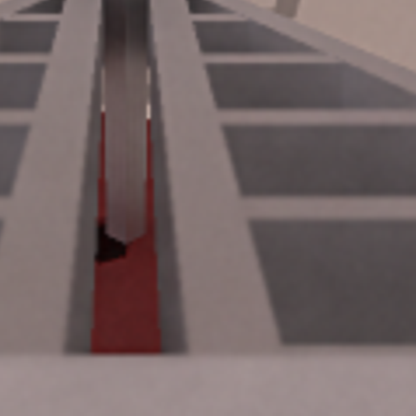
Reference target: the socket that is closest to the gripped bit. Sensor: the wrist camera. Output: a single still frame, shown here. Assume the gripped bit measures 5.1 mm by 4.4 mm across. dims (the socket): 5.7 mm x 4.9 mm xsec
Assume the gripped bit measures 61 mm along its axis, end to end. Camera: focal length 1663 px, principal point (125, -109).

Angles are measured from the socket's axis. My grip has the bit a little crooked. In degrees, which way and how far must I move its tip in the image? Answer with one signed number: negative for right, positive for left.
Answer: -2°

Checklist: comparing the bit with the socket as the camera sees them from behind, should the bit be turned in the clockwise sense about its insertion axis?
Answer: Yes

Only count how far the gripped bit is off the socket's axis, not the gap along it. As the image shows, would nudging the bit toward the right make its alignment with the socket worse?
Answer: Yes
